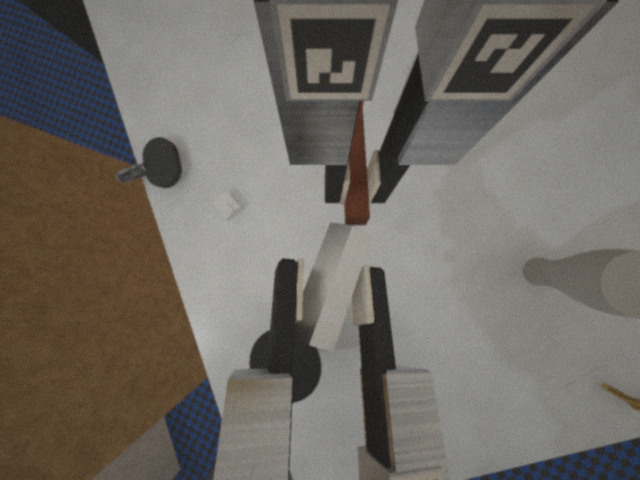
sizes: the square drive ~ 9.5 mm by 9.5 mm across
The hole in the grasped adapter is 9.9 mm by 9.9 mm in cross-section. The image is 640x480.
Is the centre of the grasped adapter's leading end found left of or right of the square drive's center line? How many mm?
left, 3.3 mm
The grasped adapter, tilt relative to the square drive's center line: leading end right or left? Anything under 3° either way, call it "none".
right
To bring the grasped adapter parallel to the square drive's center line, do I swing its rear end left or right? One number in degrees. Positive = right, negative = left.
20.7
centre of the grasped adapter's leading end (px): [349, 232]
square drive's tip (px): [356, 221]
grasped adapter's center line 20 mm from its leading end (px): [332, 278]
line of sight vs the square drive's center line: 69.1°
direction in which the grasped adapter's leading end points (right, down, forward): [0.36, -0.90, 0.25]
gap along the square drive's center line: 5.0 mm
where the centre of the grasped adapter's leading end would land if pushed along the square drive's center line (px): [348, 221]
